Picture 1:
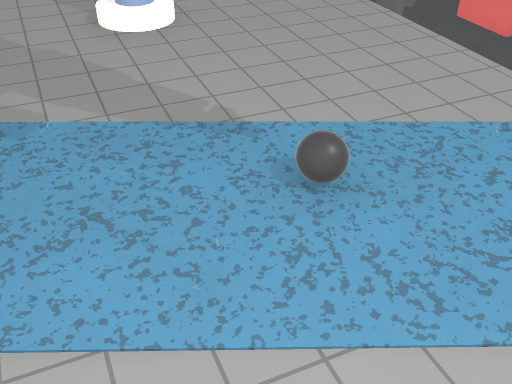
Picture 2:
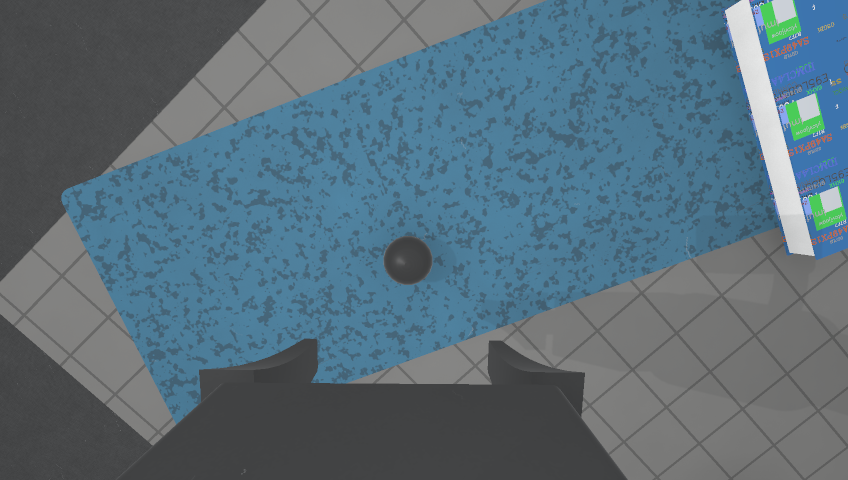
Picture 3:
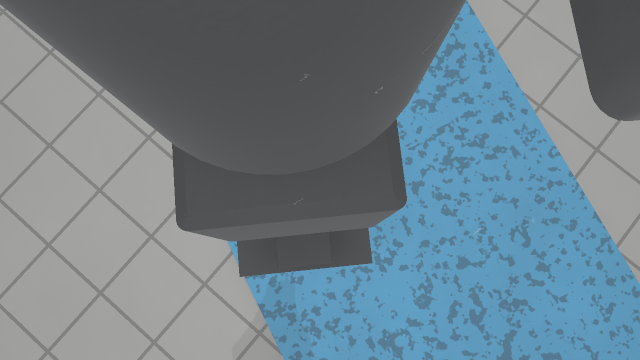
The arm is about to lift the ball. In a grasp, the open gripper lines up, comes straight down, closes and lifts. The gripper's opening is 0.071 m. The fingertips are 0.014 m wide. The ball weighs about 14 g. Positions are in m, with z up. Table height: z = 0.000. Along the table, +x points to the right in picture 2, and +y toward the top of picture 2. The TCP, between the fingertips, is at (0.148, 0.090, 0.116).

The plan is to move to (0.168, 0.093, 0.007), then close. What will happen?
A finger hits the ball on the way in.

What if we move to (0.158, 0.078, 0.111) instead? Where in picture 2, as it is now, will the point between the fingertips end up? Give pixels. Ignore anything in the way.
(426, 373)

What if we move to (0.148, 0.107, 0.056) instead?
(408, 278)

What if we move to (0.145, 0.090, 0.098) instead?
(398, 336)

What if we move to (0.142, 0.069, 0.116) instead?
(388, 400)

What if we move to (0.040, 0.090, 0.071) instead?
(213, 316)

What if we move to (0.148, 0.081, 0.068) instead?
(407, 327)

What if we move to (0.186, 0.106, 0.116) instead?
(495, 315)

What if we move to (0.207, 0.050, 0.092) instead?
(521, 406)
